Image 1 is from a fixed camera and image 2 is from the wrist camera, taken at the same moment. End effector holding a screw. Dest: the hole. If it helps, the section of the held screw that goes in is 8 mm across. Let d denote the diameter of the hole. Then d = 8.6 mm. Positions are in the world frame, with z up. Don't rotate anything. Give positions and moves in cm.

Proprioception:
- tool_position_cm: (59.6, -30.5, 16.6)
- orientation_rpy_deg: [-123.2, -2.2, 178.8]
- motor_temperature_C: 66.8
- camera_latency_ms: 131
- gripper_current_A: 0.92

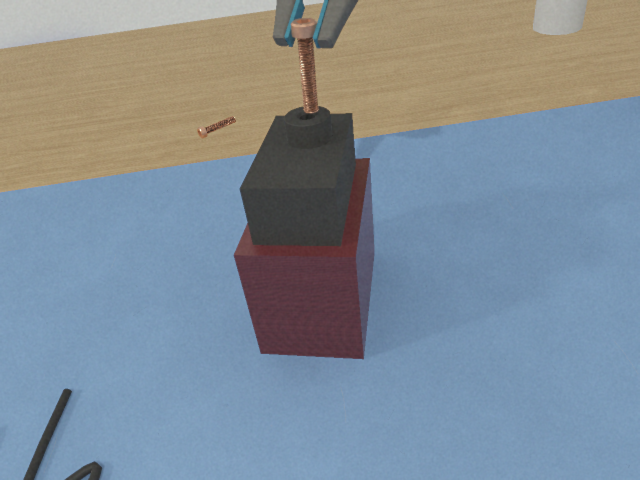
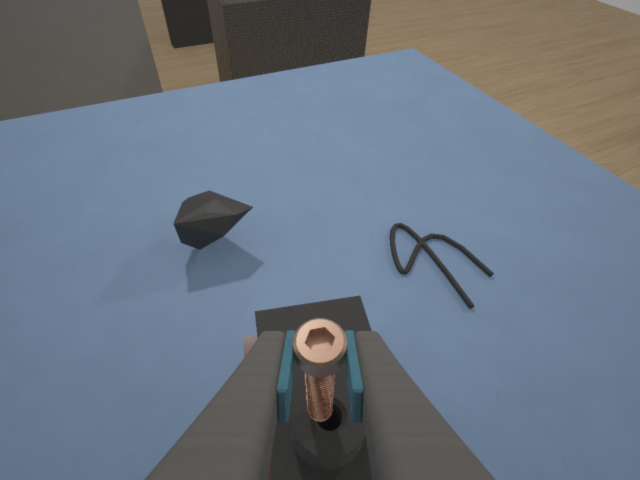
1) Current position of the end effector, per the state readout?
(59.6, -30.5, 16.6)

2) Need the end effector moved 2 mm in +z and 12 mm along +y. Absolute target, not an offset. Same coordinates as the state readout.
(59.6, -29.3, 16.8)
